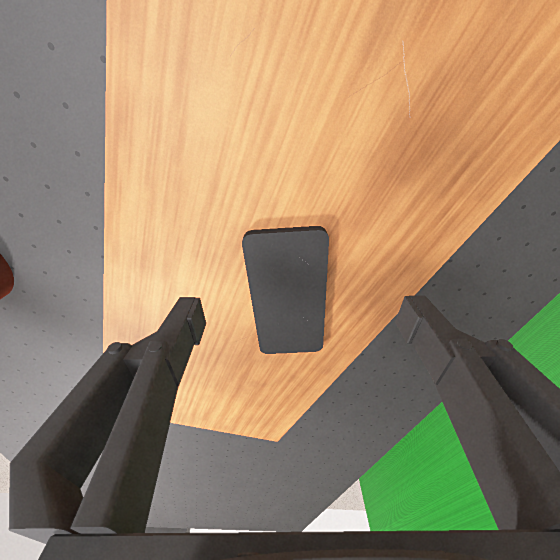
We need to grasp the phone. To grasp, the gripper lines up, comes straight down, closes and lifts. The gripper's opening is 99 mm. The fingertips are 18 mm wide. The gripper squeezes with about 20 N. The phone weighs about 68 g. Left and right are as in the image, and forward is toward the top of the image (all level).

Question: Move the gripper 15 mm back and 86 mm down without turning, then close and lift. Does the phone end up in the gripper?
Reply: Yes

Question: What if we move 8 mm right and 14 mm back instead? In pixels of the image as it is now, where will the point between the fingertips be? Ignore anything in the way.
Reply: (315, 329)

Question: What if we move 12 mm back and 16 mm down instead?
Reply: (298, 307)
